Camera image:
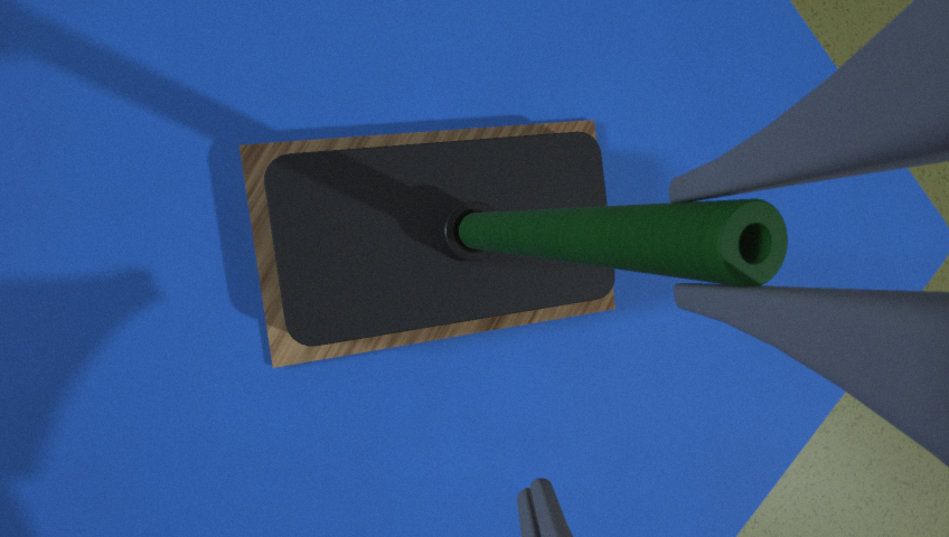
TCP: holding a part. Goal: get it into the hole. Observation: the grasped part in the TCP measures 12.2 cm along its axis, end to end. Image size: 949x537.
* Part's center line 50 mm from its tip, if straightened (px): (528, 219)
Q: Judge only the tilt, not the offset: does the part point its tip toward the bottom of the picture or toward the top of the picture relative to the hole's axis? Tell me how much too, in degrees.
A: Up, 5 degrees
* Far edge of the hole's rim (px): (492, 227)
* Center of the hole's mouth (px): (474, 231)
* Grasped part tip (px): (476, 230)
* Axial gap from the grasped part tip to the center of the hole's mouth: 1.7 mm
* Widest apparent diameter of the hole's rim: 38 px
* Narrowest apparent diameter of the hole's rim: 36 px
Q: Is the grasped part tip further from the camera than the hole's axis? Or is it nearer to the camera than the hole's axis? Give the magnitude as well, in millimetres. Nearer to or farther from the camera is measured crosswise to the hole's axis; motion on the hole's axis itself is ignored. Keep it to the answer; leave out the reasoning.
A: Further, 0.1 mm
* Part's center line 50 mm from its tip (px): (537, 233)
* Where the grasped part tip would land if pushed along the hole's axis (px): (474, 231)
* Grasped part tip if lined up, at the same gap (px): (475, 230)
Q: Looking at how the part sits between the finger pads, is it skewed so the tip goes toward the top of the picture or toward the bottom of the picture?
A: Up
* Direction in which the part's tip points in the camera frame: [-0.32, -0.09, 0.94]
